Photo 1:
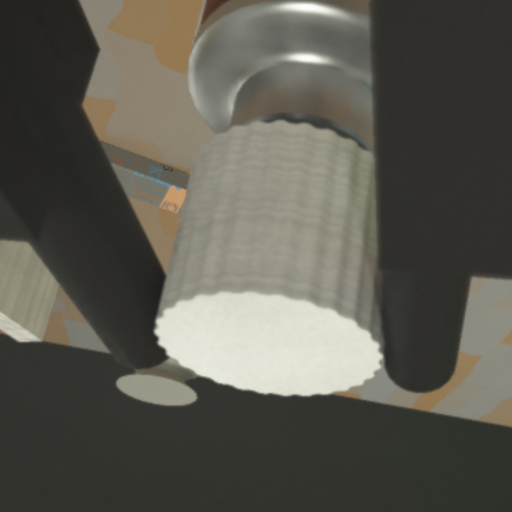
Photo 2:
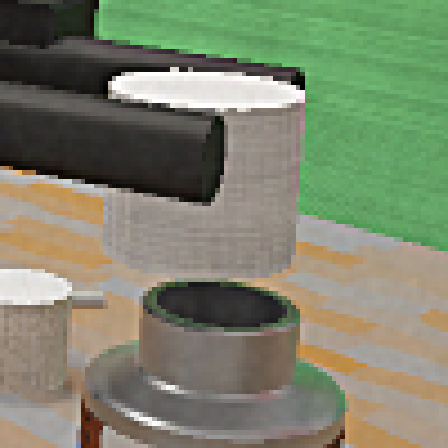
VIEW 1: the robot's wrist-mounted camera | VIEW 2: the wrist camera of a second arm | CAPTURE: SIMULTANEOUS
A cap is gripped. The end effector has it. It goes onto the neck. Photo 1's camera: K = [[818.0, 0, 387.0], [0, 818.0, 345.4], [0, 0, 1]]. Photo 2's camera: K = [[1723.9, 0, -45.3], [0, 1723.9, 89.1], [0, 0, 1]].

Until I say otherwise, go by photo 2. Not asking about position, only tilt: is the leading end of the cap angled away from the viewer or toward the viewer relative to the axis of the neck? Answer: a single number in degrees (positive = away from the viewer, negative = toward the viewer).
-1

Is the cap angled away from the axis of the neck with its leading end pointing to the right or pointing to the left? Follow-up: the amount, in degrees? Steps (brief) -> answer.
Leading end at (196, 251)
20 mm back along its center line: (204, 126)
If it were straight, that would be at (207, 127)
The difference has a component of 2.7 px to the left
At about 6.61 px/mm, that's 2.7 / 6.61 = 0.4 mm
Its back end leans asin(0.4 / 20) = 1° that way, so its leading end points to the right
Final answer: Right, 1 degree

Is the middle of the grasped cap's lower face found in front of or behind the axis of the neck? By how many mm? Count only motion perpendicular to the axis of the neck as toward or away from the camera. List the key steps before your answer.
Photo 2: leading end at (196, 251), neck at (221, 304)
Photo 1: leading end at (294, 191), neck at (303, 170)
Let g be the gap along the axis, d the offset away from photo 2's camera, and s the offset to the right in photo 2
s ≈ -4.4 mm
In photo 2 it looks 7.6 mm out along the axis: 0.95 g + 0.33 d = 7.6
In photo 1 it looks -0.8 mm across the axis (right is positive): 0.88 d + 0.48 s = -0.8
Solving: g = 7.5 mm, d = 1.5 mm
Final answer: Behind, 1.5 mm
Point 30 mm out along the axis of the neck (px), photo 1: (275, 343)
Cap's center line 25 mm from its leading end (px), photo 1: (270, 344)
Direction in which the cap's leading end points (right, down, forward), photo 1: [0.08, -0.89, 0.45]
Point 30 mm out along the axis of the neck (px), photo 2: (237, 116)
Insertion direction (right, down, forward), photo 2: [-0.05, 0.97, 0.22]
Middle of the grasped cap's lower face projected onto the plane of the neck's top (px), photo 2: (192, 297)
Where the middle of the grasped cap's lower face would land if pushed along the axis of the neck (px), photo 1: (301, 150)
